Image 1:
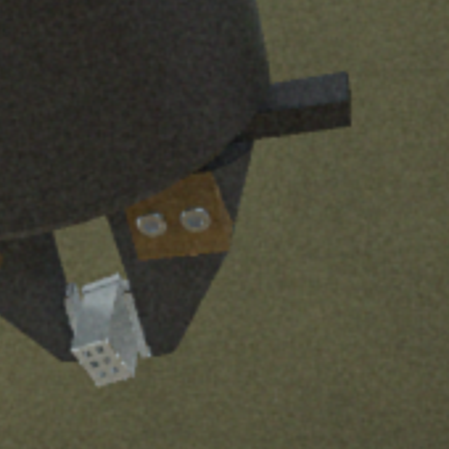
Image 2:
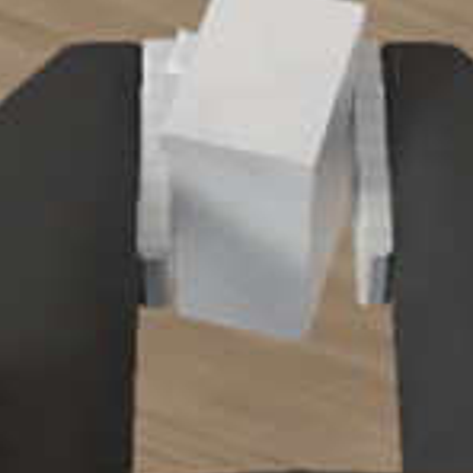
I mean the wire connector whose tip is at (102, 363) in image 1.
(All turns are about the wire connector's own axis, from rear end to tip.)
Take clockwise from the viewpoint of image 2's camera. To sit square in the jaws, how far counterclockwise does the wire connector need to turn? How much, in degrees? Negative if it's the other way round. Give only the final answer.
+16

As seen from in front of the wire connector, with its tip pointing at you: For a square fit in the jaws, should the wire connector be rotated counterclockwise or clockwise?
Clockwise

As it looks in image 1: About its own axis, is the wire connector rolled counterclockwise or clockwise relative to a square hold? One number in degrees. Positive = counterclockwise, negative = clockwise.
+16

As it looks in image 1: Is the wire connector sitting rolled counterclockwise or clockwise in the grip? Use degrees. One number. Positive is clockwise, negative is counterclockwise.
-16
